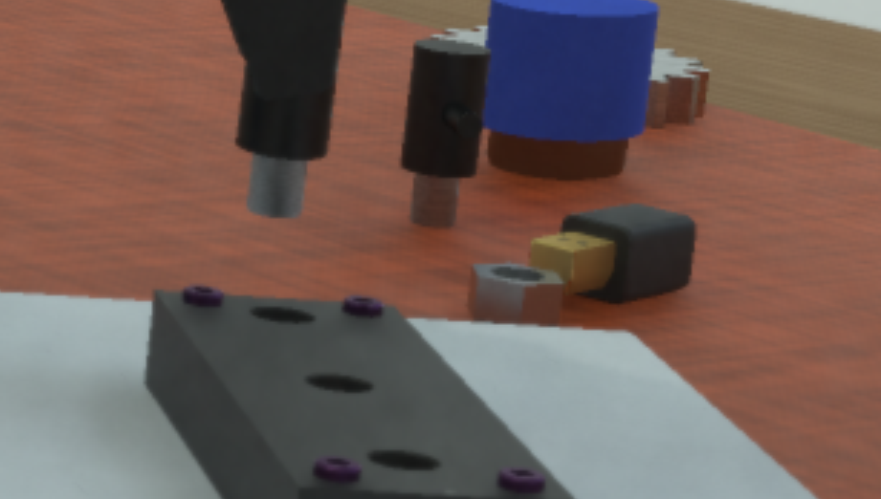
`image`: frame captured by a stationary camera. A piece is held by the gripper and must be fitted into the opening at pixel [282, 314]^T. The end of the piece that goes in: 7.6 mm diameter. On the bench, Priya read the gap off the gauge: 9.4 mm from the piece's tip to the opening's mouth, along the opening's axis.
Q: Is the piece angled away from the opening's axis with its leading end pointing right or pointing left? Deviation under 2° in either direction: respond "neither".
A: neither
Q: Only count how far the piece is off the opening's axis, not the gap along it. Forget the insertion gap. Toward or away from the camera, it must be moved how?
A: Toward the camera
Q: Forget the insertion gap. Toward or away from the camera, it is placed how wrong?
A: Too far away from the camera
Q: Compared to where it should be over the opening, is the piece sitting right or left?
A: left
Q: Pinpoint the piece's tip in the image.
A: (273, 211)
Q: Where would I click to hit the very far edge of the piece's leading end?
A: (274, 204)
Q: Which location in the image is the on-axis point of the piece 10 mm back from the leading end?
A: (282, 140)
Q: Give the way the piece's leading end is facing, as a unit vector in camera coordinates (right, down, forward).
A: [-0.10, 0.97, 0.23]
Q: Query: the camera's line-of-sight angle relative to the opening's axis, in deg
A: 77.1
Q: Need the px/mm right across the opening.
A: 7.6
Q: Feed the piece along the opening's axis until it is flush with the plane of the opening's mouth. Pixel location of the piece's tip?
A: (266, 278)
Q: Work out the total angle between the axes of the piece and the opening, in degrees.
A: 3.2
